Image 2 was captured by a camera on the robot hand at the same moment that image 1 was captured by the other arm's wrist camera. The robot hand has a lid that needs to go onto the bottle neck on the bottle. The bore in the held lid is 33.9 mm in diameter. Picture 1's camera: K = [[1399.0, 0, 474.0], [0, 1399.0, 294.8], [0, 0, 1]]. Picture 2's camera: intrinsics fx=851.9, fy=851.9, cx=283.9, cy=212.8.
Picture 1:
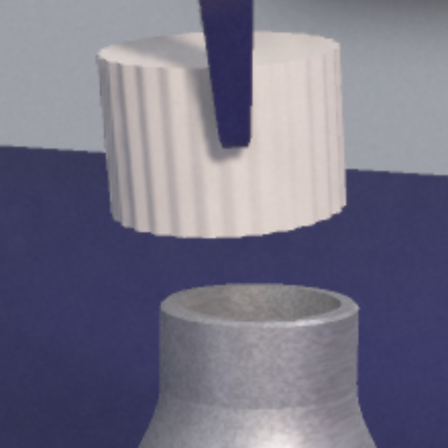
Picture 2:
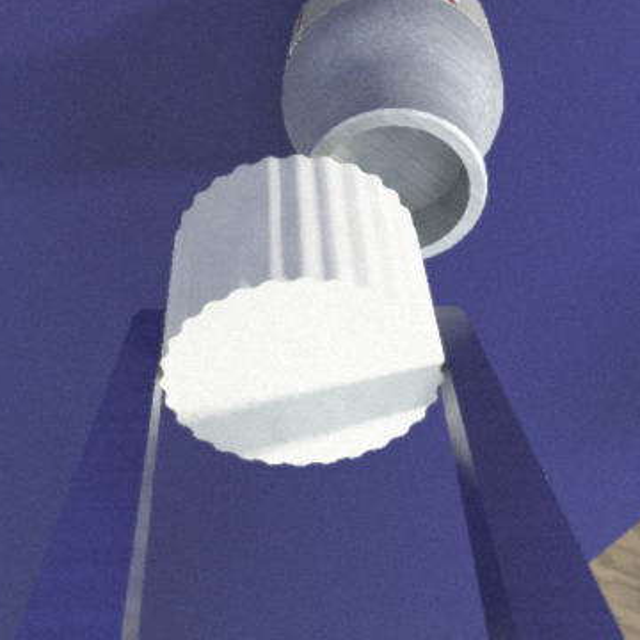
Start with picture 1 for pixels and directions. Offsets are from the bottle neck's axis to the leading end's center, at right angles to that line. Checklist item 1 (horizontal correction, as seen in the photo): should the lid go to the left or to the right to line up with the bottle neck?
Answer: Right
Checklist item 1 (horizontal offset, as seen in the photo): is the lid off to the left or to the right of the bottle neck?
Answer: Left
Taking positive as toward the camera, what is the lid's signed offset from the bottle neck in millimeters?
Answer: -15.6 mm
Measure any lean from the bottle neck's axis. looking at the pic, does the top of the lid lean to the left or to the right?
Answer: left
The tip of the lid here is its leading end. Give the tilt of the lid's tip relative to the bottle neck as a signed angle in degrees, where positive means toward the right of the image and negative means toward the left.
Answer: +4°
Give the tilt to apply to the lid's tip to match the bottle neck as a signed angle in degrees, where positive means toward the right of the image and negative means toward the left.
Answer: -4°
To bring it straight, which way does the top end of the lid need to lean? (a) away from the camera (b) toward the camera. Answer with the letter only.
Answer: a
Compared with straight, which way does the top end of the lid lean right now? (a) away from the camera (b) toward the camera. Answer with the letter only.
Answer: b
